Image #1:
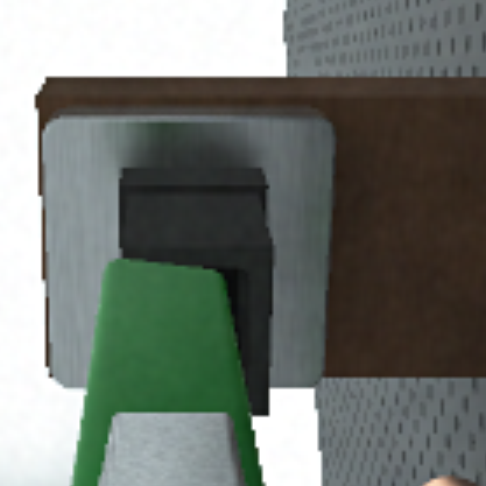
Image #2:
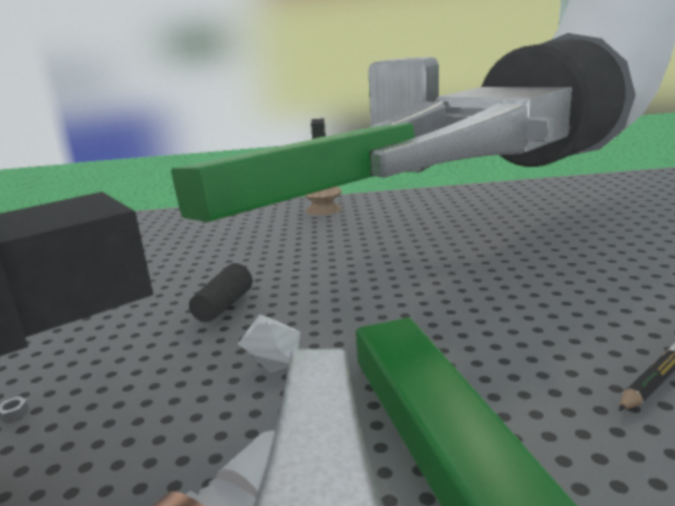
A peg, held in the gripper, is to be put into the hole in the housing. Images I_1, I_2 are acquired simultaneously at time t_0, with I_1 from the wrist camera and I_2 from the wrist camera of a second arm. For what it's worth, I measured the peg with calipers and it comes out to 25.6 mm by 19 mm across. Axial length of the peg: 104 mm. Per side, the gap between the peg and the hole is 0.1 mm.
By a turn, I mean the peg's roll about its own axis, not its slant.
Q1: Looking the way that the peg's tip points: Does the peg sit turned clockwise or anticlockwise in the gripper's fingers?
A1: clockwise

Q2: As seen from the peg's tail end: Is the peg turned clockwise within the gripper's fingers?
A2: yes

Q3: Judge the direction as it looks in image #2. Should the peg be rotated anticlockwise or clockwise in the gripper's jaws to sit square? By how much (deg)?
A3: 7 deg clockwise
